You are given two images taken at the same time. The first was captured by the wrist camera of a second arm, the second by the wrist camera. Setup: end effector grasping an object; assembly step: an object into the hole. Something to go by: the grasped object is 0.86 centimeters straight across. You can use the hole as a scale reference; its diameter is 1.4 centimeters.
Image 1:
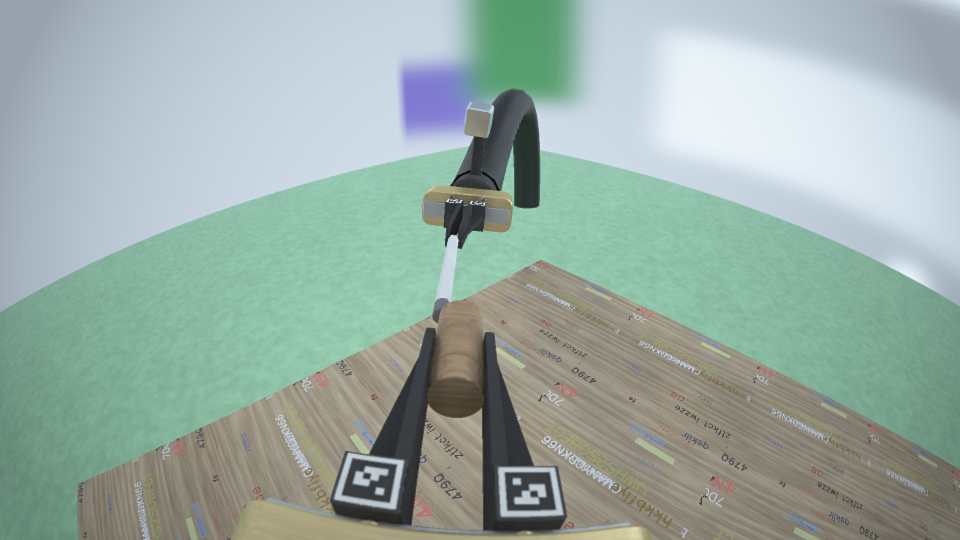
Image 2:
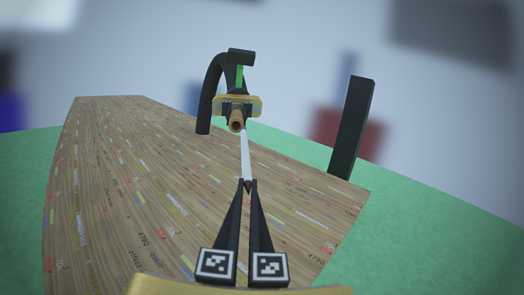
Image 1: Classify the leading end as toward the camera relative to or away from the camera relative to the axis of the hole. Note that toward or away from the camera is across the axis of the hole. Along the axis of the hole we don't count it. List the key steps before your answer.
Image 1: leading end at [440, 317], hole at [461, 318]
Image 2: leading end at [243, 128], hole at [236, 125]
Let g be the gap along the axis, d the offset away from image 1's camera, and s the offset to the right in image 1
s ≈ -10.3 mm
In image 1 it looks -0.1 mm out along the axis: 0.52 g - 0.85 d - 0.05 s = -0.1
In image 2 it looks 2.5 mm out along the axis: 0.31 g + 0.95 d + 0.05 s = 2.5
Solving: g = 2.6 mm, d = 2.3 mm
=> away
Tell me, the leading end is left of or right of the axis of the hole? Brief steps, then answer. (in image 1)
Leading end at [440, 317], hole at [461, 318]
Gap along the axis ≈ 2.7 mm
Pushed straight in, it lands at [439, 320]
Its miss has a component of 20.8 px left
Scale that way ≈ 2.03 px/mm
Offset = 20.8 / 2.03 = 10.2 mm
=> left
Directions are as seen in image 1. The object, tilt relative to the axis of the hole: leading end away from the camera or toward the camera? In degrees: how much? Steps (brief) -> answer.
Leading end at [440, 317]
50 mm back along its center line: [446, 278]
If it were straight, that would be at [447, 275]
The difference has a component of 2.3 px away from the camera
At about 1.45 px/mm, that's 2.3 / 1.45 = 1.6 mm
Its back end leans asin(1.6 / 50) = 2° that way, so its leading end points toward the camera
=> 2° toward
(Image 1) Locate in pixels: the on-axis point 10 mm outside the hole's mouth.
[461, 308]
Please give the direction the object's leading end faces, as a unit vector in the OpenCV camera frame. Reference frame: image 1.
[0.02, 0.38, -0.93]
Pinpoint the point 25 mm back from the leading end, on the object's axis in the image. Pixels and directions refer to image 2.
[243, 134]
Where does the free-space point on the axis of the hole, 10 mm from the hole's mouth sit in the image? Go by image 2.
[235, 128]
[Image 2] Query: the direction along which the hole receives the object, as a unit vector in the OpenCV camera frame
[-0.10, -0.41, 0.91]
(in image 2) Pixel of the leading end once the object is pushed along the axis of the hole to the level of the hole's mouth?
[243, 127]
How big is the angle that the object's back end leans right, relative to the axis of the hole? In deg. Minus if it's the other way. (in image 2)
0
